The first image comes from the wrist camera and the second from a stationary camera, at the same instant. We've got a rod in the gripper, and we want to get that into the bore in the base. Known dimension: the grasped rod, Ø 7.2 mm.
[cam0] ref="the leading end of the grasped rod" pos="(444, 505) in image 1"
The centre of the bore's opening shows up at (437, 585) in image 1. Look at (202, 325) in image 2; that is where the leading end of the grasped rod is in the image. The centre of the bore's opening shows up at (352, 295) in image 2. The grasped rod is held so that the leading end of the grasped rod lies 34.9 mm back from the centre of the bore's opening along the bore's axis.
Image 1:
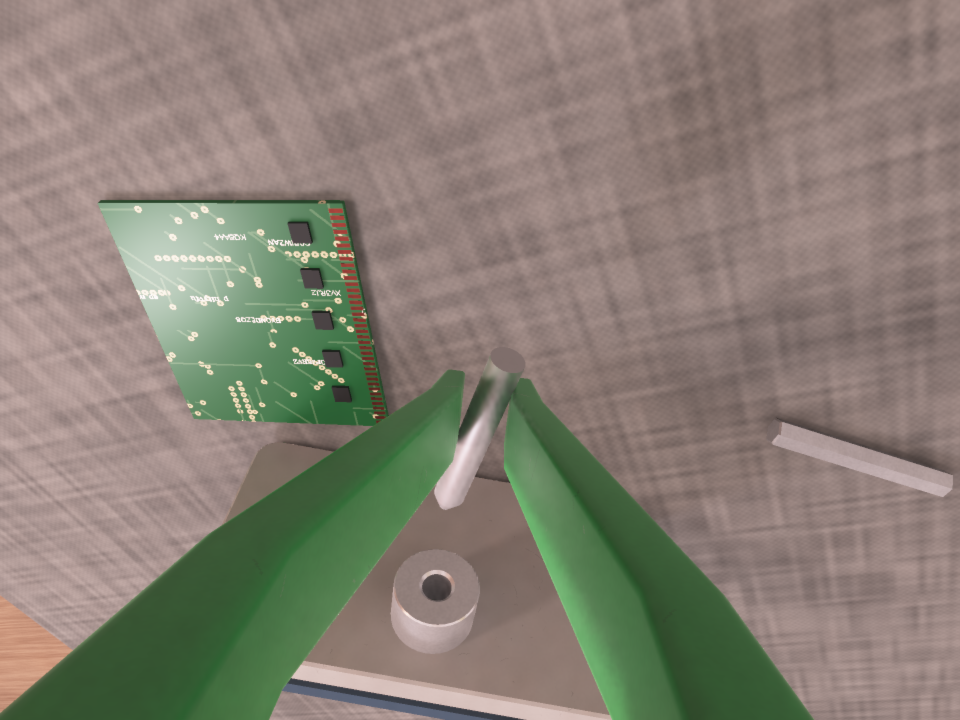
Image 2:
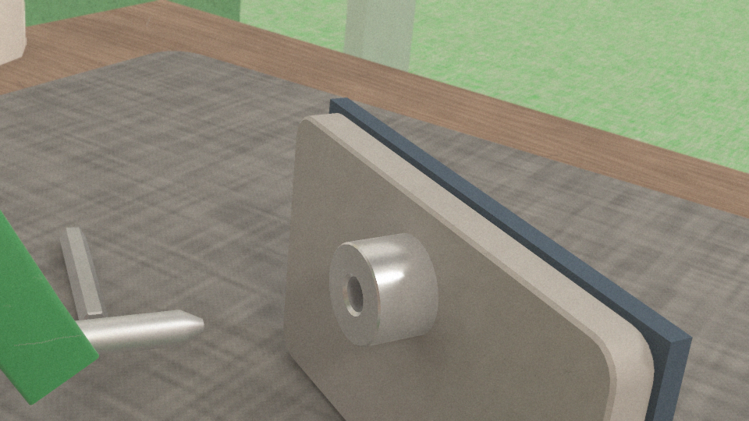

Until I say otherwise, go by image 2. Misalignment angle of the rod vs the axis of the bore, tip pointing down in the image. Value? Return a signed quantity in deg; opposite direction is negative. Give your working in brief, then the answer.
Tip at (202, 325)
20 mm back along its center line: (100, 336)
If it were straight, that would be at (104, 343)
The difference has a component of 7.4 px up in the image
At about 5.2 px/mm, that's 7.4 / 5.2 = 1.4 mm
Its rear end leans asin(1.4 / 20) = 4° that way, so its tip points down in the image
=> +4
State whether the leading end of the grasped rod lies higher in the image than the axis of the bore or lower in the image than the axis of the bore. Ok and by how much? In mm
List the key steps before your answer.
Tip at (202, 325), bore at (352, 295)
Gap along the axis ≈ 34.9 mm
Pushed straight in, it lands at (355, 296)
Its miss has a component of 2.4 px down in the image
Scale that way ≈ 4.66 px/mm
Offset = 2.4 / 4.66 = 0.5 mm
=> lower, 0.5 mm
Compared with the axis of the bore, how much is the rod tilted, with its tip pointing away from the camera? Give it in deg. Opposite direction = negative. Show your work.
Tip at (202, 325)
20 mm back along its center line: (100, 336)
If it were straight, that would be at (104, 343)
The difference has a component of 3.7 px farther from the camera
At about 1.31 px/mm, that's 3.7 / 1.31 = 2.8 mm
Its rear end leans asin(2.8 / 20) = 8° that way, so its tip points closer to the camera
=> -8
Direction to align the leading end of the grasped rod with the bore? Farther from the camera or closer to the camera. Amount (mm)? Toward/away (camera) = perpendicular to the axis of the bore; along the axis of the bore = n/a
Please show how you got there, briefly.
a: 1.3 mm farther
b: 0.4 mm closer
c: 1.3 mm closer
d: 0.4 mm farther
Image 2: tip at (202, 325), bore at (352, 295)
Image 1: tip at (444, 505), bore at (437, 585)
Let g be the gap along the axis, d the offset away from image 2's camera, and s the offset downward in image 2
s ≈ 0.5 mm
In image 2 it looks 30.6 mm out along the axis: 0.89 g + 0.45 d = 30.6
In image 1 it looks -1.4 mm across the axis (right is positive): 0.85 d - 0.52 s = -1.4
Solving: g = 35.1 mm, d = -1.3 mm
=> a
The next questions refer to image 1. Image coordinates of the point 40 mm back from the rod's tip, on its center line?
(496, 386)
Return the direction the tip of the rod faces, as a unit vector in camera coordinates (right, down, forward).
[-0.30, 0.71, 0.63]
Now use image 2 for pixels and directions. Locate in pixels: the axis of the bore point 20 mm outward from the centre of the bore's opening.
(267, 310)
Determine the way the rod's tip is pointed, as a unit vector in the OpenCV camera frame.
[0.94, -0.07, 0.34]
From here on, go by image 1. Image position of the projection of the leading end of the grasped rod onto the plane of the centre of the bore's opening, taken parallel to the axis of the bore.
(431, 585)
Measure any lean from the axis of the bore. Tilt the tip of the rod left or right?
Right
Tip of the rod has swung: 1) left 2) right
1
